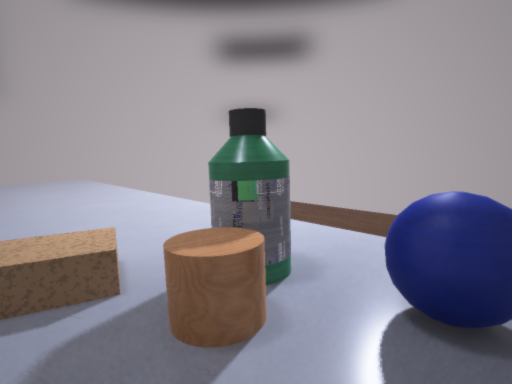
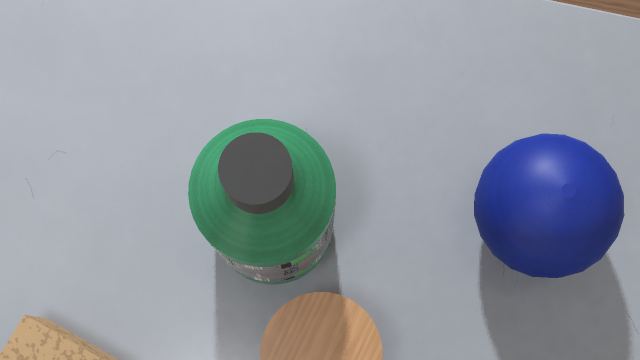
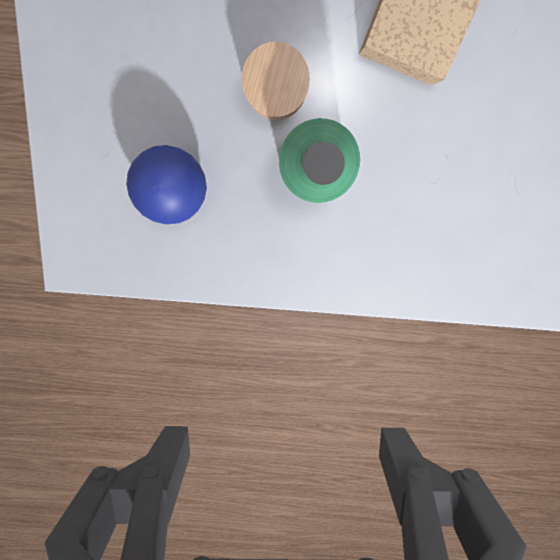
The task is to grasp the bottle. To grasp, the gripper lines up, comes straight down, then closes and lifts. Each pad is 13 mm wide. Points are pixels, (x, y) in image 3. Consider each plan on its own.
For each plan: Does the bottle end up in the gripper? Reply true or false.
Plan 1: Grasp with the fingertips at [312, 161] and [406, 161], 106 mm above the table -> false
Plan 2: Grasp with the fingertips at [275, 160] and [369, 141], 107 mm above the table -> true
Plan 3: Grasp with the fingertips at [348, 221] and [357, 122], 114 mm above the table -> false
